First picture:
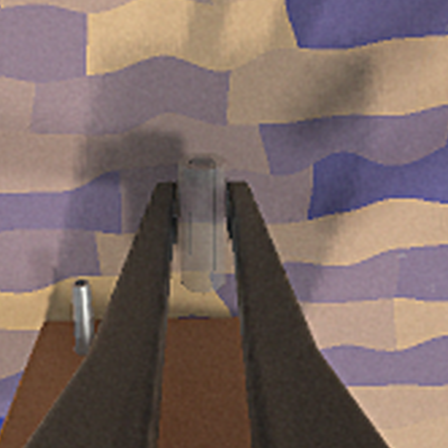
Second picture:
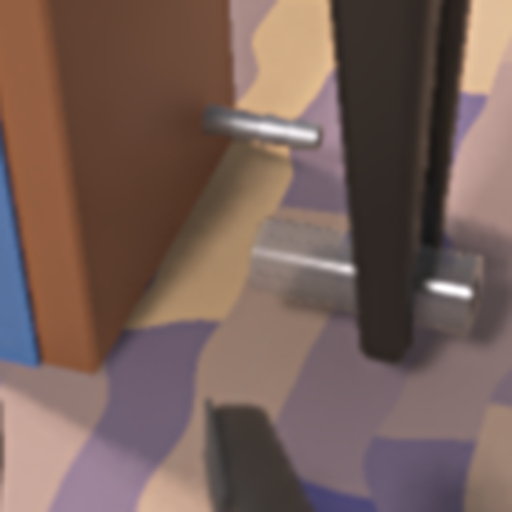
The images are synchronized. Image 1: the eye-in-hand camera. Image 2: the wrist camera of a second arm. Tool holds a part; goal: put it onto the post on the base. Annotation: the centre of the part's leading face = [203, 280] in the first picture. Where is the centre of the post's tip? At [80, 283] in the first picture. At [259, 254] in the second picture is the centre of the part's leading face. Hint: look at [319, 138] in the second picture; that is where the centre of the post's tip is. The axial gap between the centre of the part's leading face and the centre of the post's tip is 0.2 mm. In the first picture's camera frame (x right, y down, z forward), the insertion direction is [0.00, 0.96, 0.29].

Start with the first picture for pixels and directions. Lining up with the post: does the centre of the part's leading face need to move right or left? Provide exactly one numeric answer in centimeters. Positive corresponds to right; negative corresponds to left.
-2.8
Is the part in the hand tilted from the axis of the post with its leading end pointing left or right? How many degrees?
0 degrees
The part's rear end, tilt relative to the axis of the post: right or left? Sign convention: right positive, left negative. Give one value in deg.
0
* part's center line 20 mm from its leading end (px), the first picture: [202, 202]
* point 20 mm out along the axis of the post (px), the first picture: [74, 204]
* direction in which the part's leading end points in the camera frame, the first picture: [0.00, 0.96, 0.29]
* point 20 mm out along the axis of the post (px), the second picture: [450, 159]
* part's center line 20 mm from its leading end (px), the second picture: [400, 281]
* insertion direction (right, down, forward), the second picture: [-0.92, -0.18, 0.34]
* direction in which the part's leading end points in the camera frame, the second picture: [-0.92, -0.18, 0.34]
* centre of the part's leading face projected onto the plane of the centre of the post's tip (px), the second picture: [258, 253]
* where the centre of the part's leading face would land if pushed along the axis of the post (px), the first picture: [203, 281]
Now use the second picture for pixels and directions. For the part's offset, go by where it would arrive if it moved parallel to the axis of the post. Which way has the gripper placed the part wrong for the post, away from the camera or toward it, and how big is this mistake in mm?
Toward the camera, 22 mm.
